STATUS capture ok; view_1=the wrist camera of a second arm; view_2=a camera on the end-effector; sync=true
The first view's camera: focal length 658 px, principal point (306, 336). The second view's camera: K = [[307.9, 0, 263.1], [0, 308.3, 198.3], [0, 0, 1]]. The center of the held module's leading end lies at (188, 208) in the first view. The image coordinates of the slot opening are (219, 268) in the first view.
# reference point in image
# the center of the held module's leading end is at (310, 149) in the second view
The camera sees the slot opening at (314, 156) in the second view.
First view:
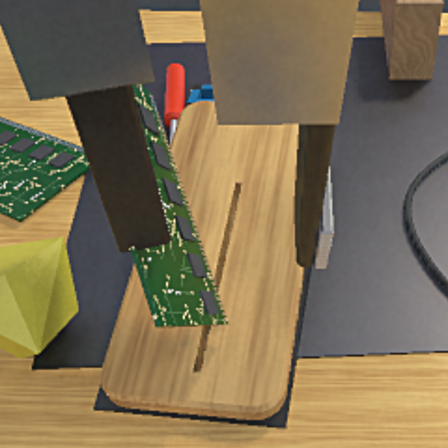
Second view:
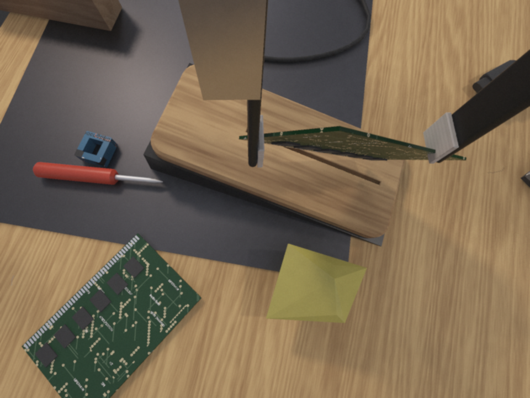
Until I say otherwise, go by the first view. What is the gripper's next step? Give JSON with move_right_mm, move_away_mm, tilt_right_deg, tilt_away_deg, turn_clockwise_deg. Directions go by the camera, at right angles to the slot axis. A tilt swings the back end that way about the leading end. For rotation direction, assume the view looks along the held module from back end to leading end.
{"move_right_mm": 5.9, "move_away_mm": -11.4, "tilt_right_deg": 18, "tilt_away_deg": 28, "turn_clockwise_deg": 22}
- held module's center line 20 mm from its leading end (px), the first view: (166, 199)
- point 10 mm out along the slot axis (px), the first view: (215, 253)
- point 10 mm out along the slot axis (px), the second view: (319, 151)
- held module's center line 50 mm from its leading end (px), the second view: (390, 147)
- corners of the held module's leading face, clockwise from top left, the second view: (243, 136), (359, 156), (359, 158), (242, 140)
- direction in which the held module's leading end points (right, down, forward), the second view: [-0.58, -0.11, 0.81]
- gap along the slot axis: 0.0266 m
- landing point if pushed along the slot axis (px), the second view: (298, 165)
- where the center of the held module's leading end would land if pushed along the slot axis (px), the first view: (199, 250)
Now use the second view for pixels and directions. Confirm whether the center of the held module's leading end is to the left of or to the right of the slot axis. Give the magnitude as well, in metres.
left, 0.0111 m
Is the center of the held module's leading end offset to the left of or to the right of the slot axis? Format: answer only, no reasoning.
left
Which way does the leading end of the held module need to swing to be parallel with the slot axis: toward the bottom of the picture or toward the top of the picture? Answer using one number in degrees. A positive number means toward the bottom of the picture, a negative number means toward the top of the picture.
17
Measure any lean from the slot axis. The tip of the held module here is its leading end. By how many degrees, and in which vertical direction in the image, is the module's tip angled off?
17° up
